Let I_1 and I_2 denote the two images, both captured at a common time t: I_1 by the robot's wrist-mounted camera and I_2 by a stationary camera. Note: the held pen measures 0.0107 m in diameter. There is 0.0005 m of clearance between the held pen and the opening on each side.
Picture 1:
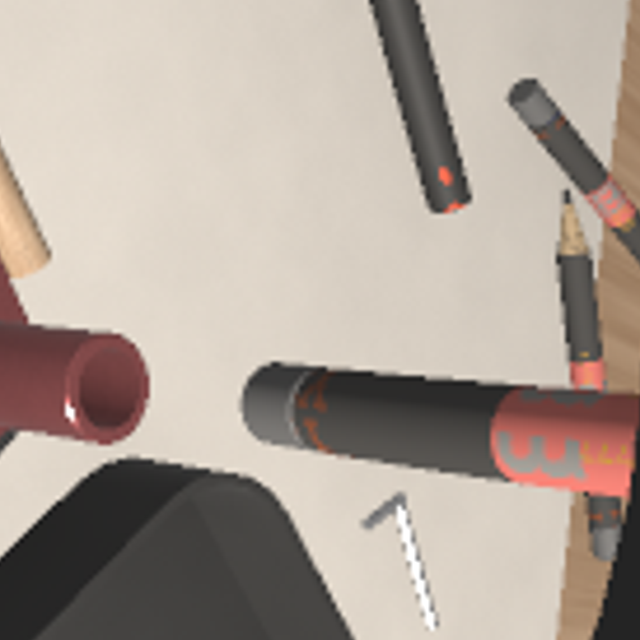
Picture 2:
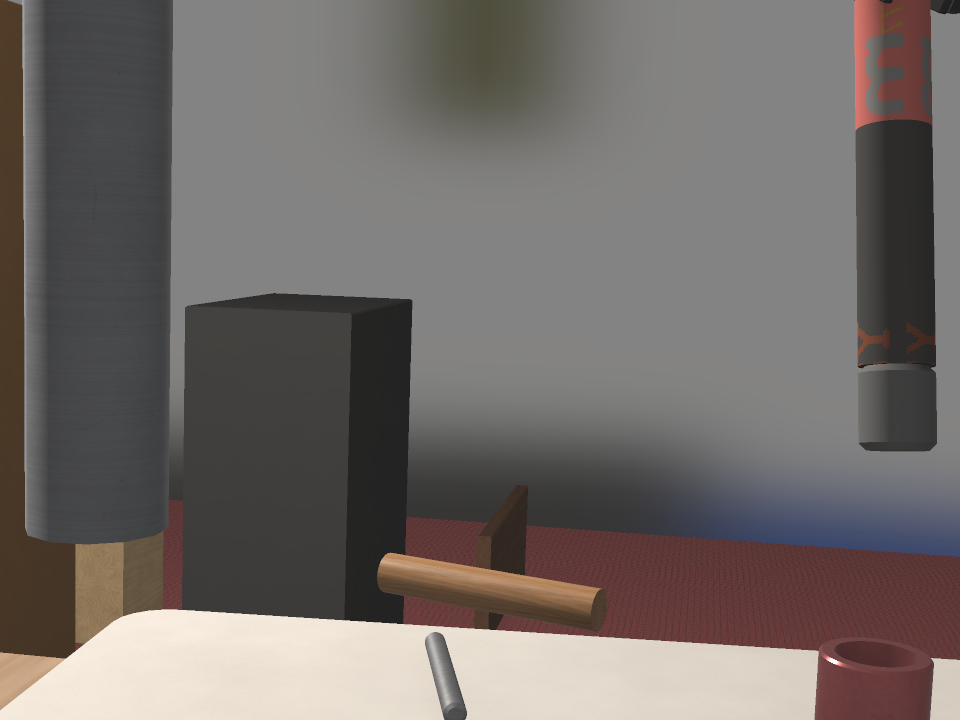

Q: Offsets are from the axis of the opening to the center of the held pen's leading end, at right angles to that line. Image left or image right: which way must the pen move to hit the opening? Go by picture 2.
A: Image left
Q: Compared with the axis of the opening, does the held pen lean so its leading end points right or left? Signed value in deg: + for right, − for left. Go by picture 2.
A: 4.3
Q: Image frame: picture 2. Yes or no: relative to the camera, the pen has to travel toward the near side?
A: No
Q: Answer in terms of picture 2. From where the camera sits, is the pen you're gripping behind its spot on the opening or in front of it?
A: In front
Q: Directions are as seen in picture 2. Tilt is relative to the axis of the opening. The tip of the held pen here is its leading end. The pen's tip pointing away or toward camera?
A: toward
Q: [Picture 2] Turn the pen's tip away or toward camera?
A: away
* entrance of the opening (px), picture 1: (109, 389)
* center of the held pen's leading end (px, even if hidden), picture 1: (270, 402)
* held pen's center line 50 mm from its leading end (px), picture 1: (551, 437)
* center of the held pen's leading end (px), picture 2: (897, 450)
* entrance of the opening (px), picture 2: (875, 653)
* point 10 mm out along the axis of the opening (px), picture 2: (880, 586)
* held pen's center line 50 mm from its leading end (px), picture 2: (893, 106)
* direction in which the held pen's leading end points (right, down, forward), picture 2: [-0.02, 0.99, -0.10]
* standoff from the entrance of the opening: 30.0 mm
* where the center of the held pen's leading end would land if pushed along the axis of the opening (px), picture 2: (883, 656)
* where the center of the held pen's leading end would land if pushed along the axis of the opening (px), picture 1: (115, 383)
